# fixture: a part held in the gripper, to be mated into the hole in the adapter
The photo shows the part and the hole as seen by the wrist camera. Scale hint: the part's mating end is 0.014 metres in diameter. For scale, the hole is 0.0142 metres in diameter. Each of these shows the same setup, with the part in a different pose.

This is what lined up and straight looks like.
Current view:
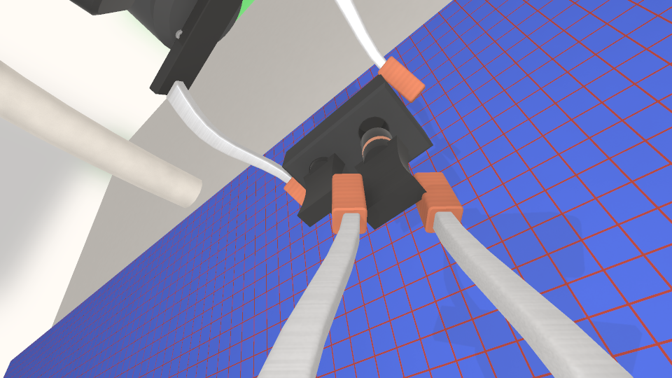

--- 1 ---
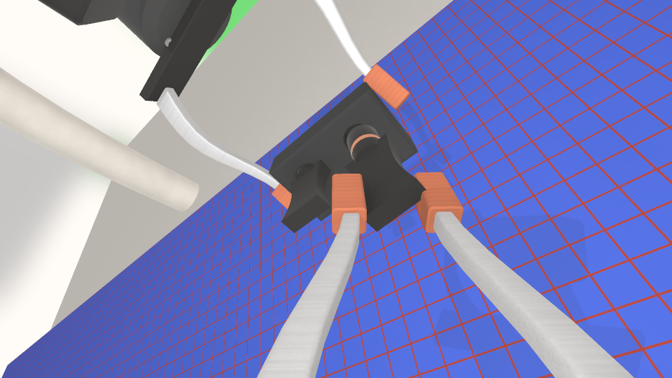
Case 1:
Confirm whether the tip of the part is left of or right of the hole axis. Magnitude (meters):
0.0013 m right
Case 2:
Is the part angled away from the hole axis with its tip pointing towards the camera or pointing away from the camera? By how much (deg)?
4.7 degrees towards
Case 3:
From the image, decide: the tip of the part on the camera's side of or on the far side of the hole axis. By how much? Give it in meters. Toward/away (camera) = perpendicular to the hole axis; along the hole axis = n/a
0.0048 m to the camera's side
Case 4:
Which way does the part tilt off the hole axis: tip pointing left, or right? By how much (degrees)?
7.5 degrees left
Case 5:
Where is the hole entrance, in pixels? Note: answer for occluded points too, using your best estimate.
(359, 138)

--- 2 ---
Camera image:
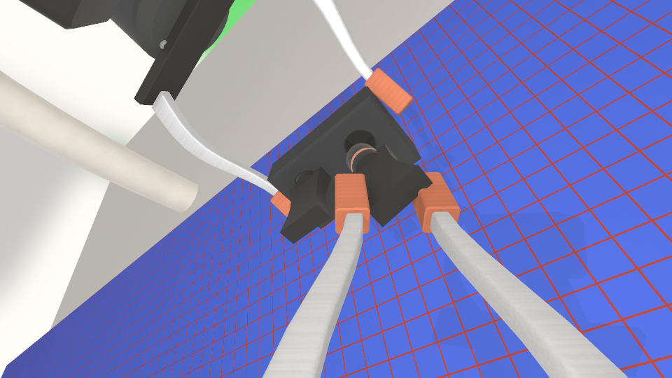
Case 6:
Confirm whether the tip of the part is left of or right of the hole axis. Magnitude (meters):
0.0008 m left
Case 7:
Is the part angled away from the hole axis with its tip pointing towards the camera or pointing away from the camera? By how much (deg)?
9.3 degrees away
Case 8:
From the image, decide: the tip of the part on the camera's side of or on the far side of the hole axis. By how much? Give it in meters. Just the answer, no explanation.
0.0034 m to the far side
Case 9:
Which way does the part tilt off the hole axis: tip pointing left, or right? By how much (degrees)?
11.7 degrees left
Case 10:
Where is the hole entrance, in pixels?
(360, 145)

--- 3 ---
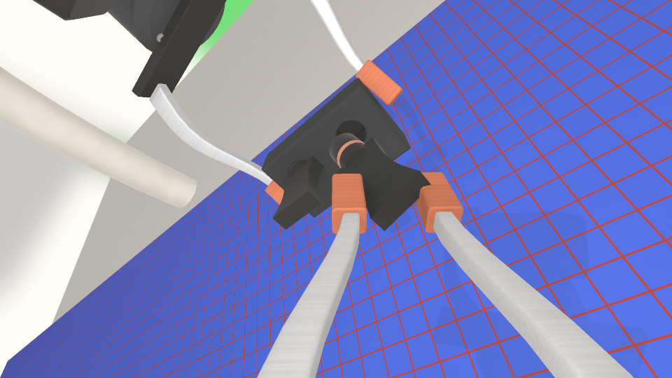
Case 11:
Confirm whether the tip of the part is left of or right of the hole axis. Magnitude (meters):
0.0042 m left
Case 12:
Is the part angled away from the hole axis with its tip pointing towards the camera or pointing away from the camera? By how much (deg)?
1.0 degrees away
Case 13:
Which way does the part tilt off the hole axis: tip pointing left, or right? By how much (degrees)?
20.1 degrees left
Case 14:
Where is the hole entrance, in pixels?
(351, 135)

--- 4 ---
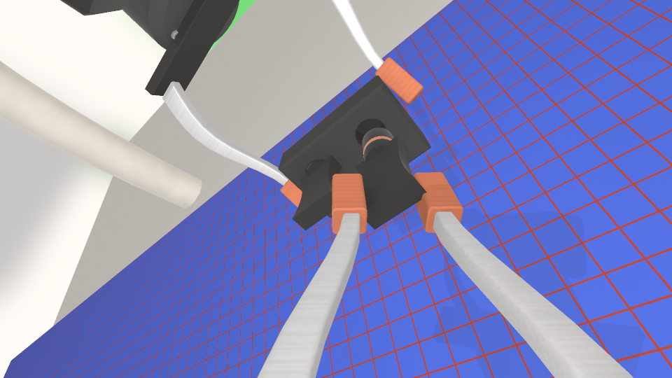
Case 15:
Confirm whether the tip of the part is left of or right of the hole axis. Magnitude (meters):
0.0021 m right
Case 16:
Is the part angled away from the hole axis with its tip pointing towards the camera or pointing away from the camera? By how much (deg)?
0.1 degrees away
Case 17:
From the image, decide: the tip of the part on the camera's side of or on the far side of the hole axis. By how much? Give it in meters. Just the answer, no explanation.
0.0007 m to the far side
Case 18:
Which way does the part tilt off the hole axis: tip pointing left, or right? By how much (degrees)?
0.5 degrees right
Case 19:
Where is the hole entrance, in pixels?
(371, 134)

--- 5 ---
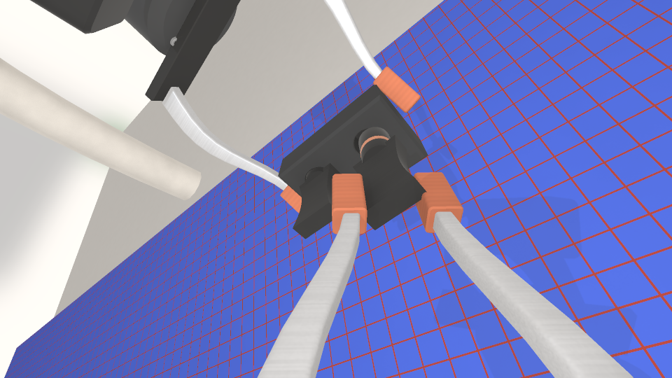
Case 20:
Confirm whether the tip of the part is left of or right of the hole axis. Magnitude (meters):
0.0024 m right
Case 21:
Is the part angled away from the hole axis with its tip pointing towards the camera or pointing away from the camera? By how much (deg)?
1.5 degrees away
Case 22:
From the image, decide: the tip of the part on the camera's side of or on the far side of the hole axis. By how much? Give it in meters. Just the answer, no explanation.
0.0050 m to the camera's side
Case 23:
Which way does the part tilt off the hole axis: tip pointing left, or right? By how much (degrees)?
1.7 degrees left
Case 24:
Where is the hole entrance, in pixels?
(369, 143)

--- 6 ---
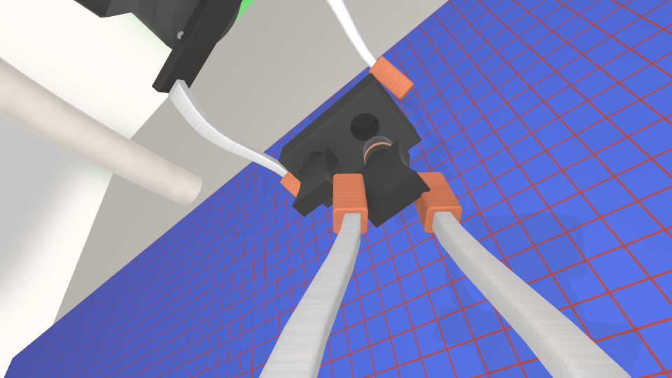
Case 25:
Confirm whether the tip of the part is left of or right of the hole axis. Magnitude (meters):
0.0035 m right
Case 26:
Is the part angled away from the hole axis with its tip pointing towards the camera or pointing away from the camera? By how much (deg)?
6.3 degrees away
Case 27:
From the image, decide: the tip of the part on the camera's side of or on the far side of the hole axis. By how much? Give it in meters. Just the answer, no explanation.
0.0038 m to the far side
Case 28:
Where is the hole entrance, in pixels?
(365, 127)

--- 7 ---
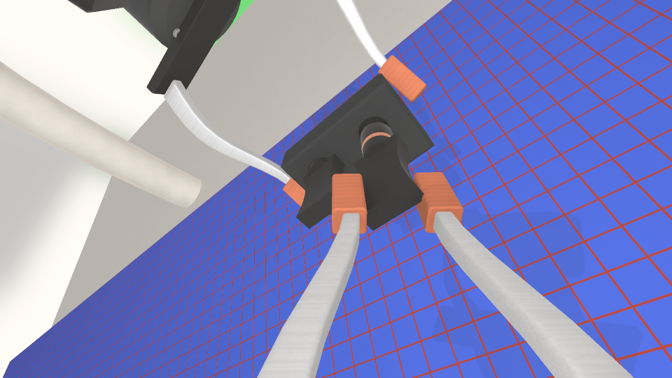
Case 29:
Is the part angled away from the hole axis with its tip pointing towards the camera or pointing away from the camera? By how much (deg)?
3.9 degrees towards
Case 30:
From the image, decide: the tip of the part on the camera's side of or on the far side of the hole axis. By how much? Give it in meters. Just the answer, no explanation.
0.0017 m to the camera's side
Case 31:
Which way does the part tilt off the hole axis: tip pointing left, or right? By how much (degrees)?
1.3 degrees right
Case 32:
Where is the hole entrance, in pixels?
(374, 132)
